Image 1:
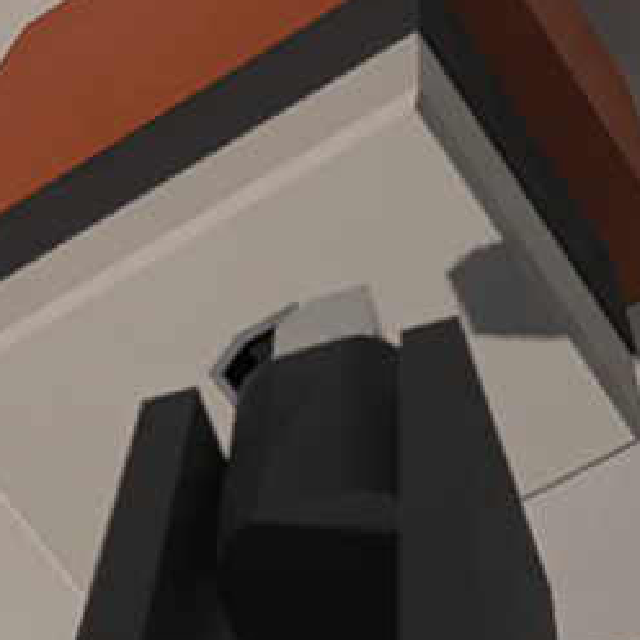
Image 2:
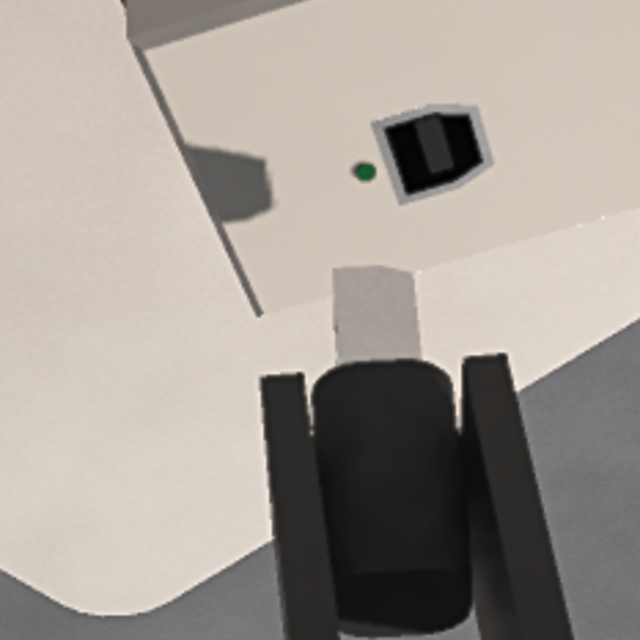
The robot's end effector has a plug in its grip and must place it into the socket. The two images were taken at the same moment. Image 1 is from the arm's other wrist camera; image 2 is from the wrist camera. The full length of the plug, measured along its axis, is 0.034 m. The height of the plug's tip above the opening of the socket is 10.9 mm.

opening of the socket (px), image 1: (282, 378)
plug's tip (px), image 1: (336, 345)
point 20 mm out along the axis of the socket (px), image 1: (263, 520)
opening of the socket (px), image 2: (435, 150)
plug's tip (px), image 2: (372, 293)
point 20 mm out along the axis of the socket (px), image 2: (468, 298)
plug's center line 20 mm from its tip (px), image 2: (387, 468)
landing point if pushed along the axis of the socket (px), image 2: (359, 215)
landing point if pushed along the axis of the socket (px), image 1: (340, 279)

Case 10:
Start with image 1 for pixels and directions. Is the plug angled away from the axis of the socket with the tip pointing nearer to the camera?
no

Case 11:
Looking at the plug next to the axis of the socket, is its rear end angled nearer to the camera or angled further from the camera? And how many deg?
5.9° nearer

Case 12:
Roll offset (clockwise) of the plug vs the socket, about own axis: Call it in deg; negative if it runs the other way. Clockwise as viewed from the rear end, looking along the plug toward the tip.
14.8

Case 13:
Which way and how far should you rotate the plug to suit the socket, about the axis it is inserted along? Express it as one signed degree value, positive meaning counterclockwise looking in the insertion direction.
+14.8°

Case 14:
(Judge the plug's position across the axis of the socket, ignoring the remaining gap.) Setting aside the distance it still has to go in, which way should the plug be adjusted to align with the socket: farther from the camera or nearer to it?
Farther

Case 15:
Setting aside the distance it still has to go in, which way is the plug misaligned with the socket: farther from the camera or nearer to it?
Nearer

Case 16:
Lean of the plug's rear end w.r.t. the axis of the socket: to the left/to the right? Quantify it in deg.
1.0° right

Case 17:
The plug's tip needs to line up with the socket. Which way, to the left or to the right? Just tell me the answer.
left

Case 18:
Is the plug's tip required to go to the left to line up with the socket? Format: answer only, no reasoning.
yes
